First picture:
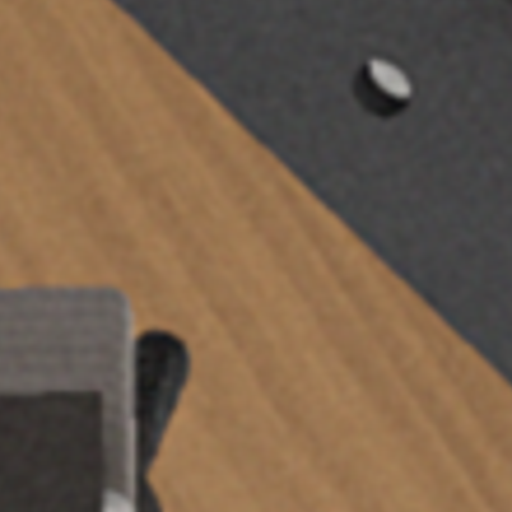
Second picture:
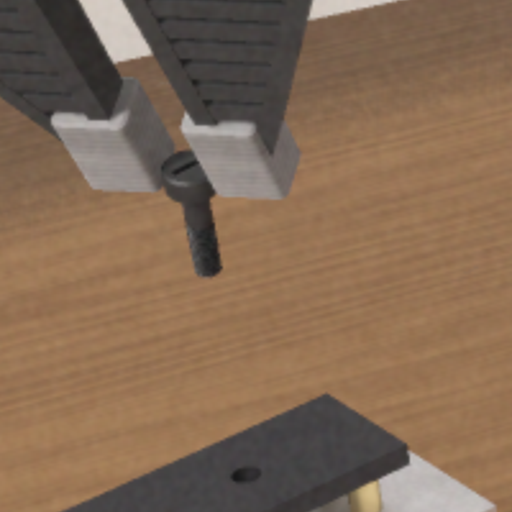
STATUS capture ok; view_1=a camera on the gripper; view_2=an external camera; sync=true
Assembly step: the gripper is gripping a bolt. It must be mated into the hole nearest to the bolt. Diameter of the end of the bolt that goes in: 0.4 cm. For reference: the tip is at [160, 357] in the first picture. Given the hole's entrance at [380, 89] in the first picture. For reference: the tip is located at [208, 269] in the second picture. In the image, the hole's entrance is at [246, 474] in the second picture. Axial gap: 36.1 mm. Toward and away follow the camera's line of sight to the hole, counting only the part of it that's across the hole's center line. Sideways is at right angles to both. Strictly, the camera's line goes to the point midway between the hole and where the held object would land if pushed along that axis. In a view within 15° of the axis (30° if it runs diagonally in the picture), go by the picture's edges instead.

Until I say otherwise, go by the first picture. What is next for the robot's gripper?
Swing the bolt's tail end 9° left and 14° to the far side, pivoting on its tip. Then push it straight in.

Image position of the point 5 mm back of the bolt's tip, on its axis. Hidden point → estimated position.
[141, 400]

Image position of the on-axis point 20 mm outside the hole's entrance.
[266, 222]

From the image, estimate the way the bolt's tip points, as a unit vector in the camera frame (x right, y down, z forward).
[0.21, -0.27, 0.94]

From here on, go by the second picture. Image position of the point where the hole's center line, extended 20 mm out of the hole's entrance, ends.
[226, 362]

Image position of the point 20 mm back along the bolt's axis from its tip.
[189, 168]

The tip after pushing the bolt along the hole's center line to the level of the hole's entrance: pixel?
[244, 476]

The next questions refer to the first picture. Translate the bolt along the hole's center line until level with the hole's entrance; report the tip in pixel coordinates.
[386, 91]
